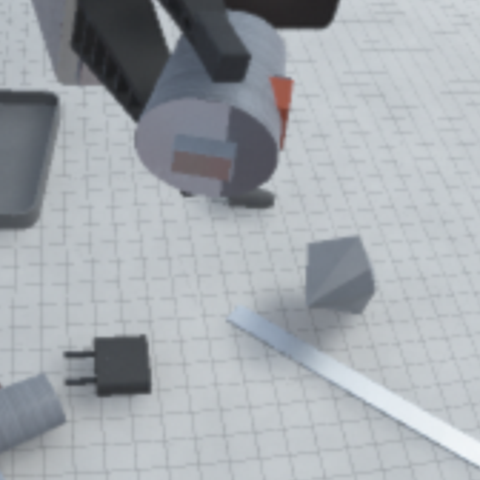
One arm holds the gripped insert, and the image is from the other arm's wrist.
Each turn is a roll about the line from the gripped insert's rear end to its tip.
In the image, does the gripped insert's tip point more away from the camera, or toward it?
Toward
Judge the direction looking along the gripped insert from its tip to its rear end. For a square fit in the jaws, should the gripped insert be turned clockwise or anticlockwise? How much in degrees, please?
8 degrees clockwise
